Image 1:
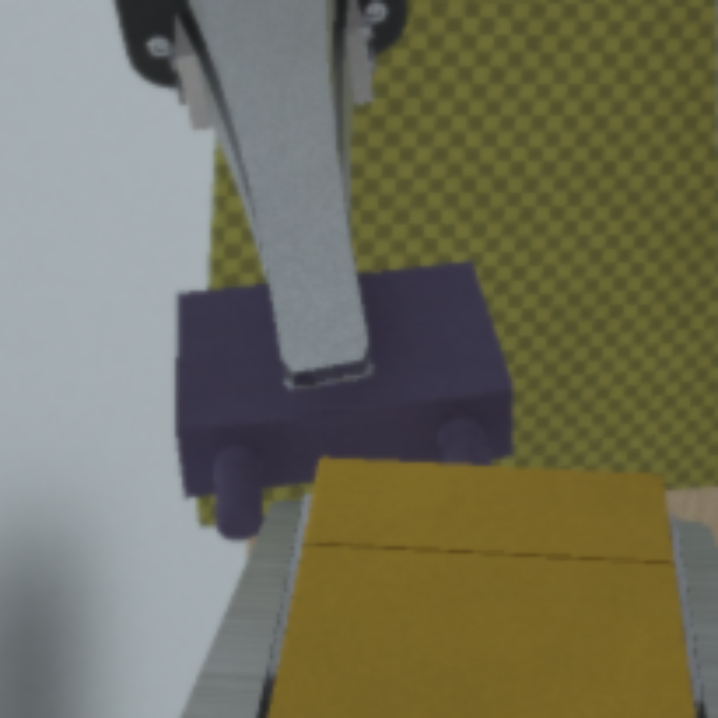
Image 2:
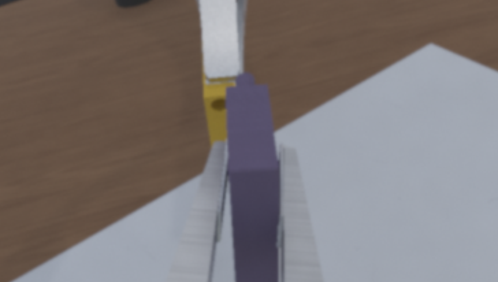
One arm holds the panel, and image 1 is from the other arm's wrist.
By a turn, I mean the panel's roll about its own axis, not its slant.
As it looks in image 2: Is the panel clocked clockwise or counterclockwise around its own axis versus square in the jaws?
counterclockwise

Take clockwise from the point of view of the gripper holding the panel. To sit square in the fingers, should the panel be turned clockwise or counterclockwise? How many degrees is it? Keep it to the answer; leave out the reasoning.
4.0° clockwise

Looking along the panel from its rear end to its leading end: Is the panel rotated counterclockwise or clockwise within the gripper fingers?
counterclockwise

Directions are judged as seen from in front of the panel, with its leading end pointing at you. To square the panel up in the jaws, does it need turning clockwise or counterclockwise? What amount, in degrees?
4.0° counterclockwise
